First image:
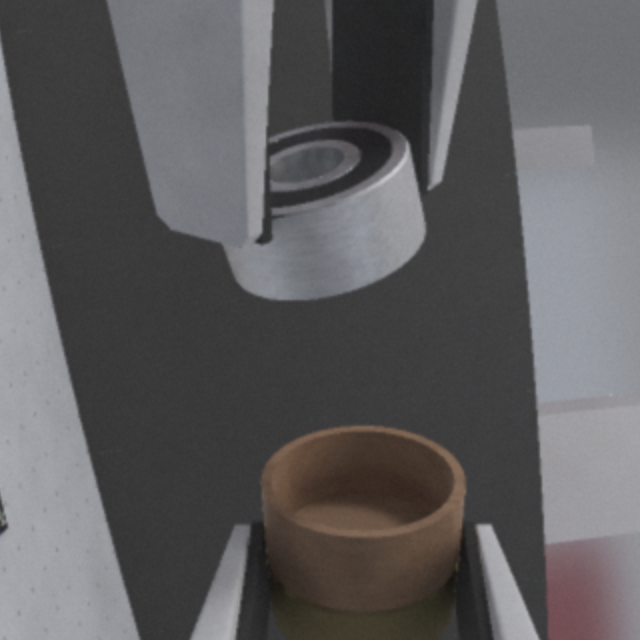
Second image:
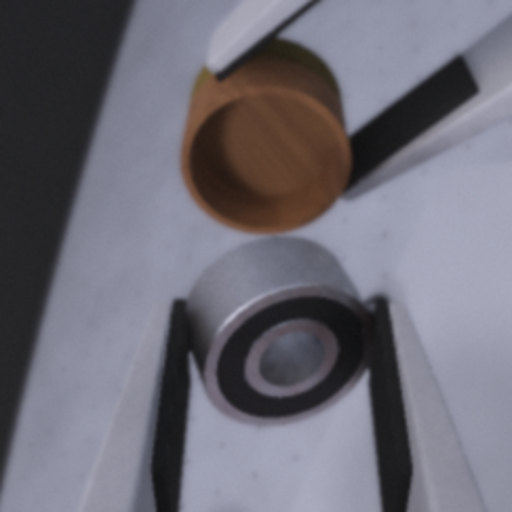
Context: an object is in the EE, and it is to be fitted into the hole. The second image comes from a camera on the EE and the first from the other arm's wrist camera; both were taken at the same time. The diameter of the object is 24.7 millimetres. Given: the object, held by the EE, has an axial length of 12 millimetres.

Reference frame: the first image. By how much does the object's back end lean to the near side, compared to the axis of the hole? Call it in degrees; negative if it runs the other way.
+12.3
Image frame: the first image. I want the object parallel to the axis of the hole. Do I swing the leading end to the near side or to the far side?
Near side
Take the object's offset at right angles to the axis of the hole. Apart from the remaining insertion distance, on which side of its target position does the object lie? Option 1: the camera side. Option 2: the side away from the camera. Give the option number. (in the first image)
2
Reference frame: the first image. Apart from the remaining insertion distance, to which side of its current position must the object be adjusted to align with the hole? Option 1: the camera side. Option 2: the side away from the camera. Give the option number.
1
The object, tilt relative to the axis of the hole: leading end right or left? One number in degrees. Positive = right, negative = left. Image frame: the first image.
+12.4
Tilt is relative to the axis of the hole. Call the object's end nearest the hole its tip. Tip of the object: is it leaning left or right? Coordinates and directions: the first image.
Right.
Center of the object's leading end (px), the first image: [327, 243]
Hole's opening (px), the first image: [363, 476]
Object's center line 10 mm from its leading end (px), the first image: [308, 175]
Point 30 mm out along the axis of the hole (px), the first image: [364, 273]
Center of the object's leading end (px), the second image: [266, 309]
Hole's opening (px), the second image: [265, 163]
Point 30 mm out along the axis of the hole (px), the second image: [263, 264]
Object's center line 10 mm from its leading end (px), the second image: [288, 352]
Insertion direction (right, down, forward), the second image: [0.00, -0.67, 0.74]
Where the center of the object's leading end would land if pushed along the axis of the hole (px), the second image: [268, 193]
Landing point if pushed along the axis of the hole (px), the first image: [331, 463]
